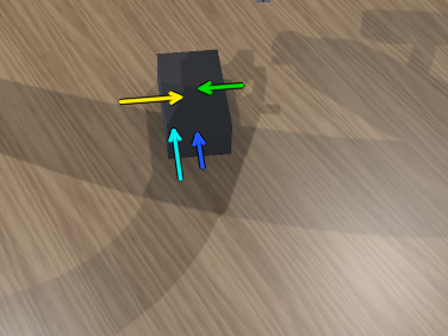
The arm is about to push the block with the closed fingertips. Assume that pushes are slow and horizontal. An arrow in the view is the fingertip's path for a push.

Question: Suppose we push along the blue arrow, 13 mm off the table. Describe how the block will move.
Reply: It slides along with almost no turn.
